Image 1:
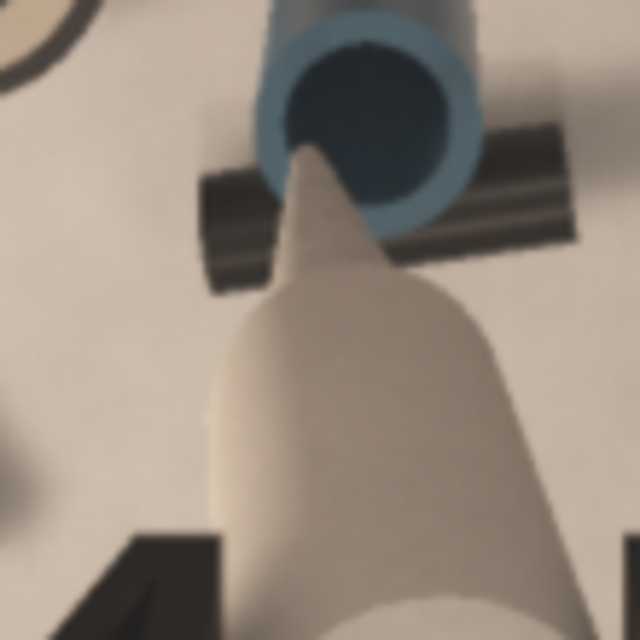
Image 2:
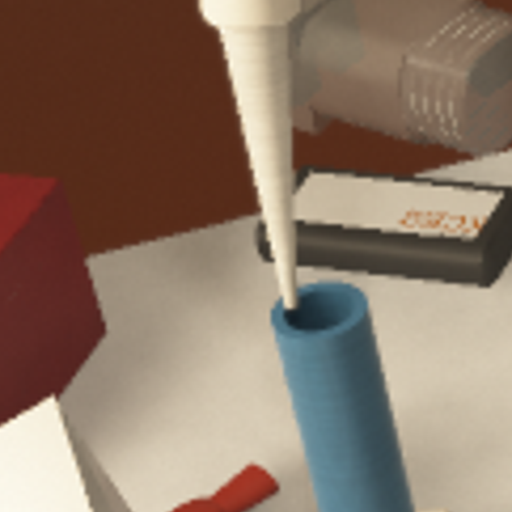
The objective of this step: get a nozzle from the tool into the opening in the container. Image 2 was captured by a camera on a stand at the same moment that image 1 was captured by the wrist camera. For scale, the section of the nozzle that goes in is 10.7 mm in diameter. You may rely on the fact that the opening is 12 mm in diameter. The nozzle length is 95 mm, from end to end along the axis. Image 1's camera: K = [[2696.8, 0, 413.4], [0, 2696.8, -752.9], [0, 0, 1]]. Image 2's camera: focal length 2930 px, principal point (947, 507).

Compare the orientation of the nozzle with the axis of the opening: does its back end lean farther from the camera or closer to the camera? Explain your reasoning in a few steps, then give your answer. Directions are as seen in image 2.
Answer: If it were straight, the nozzle would be seen about 55° from end-on
It's seen about 63° from end-on
Its back end leans 63 - 55 = 8° farther from the camera, so its tip points closer to the camera
Answer: farther
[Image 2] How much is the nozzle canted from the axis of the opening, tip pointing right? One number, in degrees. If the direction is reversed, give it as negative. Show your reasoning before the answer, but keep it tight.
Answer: Tip at (291, 305)
50 mm back along its center line: (253, 23)
If it were straight, that would be at (227, 46)
The difference has a component of 30.8 px right
At about 6.51 px/mm, that's 30.8 / 6.51 = 4.7 mm
Its back end leans asin(4.7 / 50) = 5° that way, so its tip points left
Answer: -5
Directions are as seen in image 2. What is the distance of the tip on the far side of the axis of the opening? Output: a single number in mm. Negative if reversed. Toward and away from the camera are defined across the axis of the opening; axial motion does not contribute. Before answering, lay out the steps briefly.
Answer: Image 2: tip at (291, 305), opening at (319, 310)
Image 1: tip at (307, 161), opening at (367, 124)
Let g be the gap along the axis, d the offset away from image 2's camera, and s the offset to the right in image 2
s ≈ -4.2 mm
In image 2 it looks 1.7 mm out along the axis: 0.82 g + 0.57 d = 1.7
In image 1 it looks 2.6 mm out along the axis: 0.36 g - 0.93 d - 0.09 s = 2.6
Solving: g = 2.9 mm, d = -1.3 mm
Answer: -1.3
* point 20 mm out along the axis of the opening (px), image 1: (362, 242)
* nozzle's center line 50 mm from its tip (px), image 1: (354, 400)
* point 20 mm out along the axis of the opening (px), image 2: (295, 211)
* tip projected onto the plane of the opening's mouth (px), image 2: (295, 319)
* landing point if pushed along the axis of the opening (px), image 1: (309, 144)
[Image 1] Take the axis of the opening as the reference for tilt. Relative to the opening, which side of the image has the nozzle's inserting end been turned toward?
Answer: Left
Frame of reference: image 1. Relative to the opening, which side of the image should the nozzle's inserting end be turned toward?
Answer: Right
